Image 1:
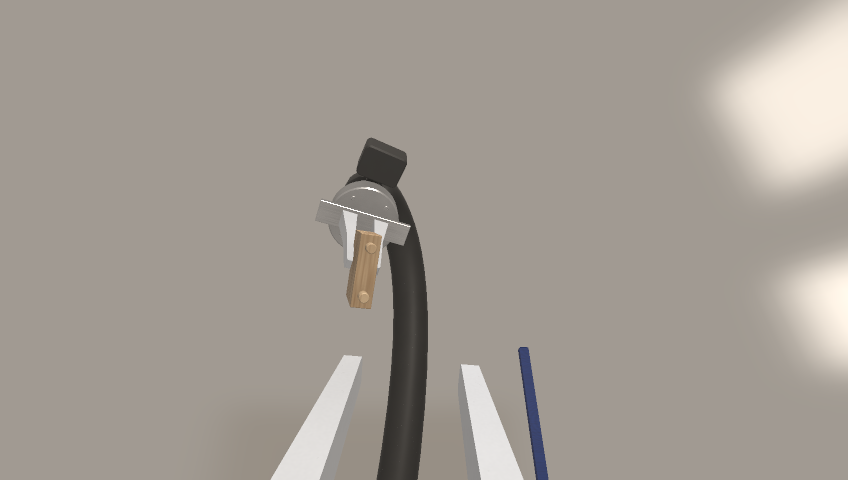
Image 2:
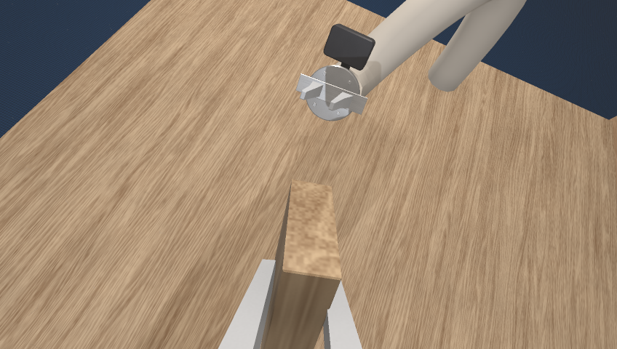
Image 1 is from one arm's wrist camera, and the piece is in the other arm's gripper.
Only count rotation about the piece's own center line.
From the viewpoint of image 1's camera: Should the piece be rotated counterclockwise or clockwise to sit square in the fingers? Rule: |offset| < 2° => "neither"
clockwise

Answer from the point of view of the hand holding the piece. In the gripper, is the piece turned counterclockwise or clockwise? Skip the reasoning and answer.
clockwise

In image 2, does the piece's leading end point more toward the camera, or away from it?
away
